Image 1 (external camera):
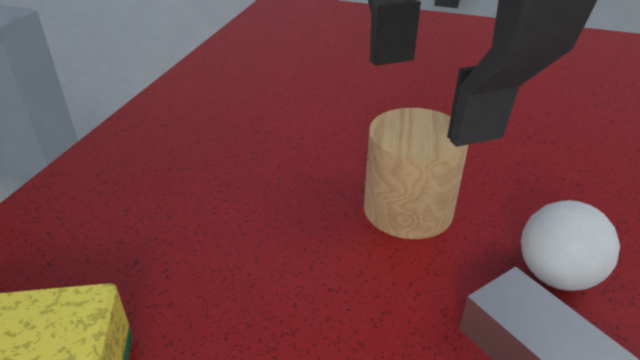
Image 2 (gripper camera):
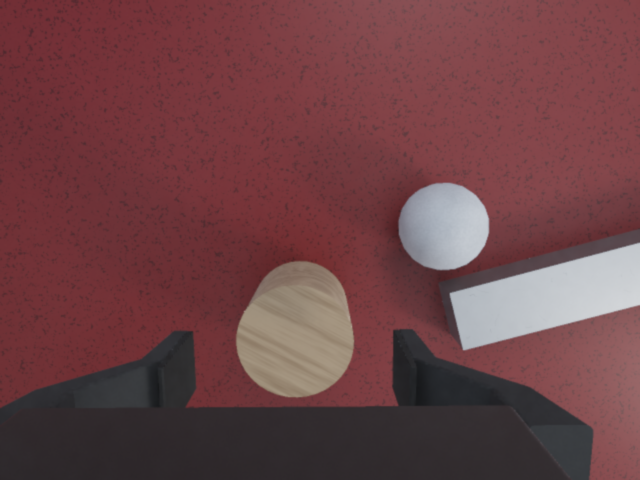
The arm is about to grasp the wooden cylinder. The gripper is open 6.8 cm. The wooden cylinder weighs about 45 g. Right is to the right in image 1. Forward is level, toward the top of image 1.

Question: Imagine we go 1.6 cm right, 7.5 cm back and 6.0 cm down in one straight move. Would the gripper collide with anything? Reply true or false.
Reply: true
